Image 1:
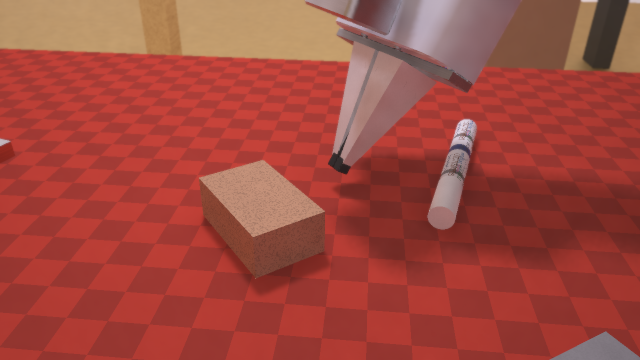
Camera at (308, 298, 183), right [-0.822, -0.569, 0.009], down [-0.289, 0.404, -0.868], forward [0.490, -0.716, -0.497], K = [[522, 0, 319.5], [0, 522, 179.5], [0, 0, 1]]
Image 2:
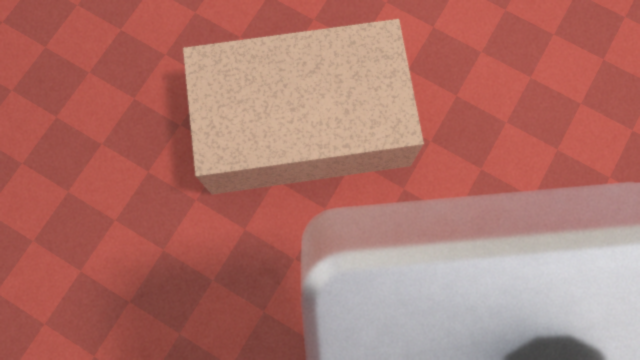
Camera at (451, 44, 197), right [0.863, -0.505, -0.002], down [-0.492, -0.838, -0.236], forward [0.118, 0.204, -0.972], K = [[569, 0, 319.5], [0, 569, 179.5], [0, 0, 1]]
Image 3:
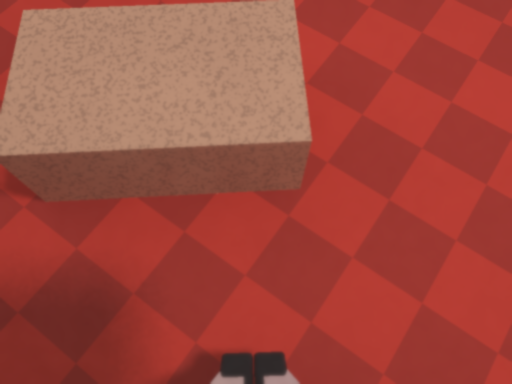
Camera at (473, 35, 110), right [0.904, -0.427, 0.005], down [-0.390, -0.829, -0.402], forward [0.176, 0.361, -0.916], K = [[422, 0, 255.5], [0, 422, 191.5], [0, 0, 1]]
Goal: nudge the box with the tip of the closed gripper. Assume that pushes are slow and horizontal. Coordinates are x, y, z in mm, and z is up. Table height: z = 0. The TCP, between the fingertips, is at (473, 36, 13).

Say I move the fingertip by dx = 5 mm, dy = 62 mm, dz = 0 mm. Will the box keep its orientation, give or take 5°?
Yes.
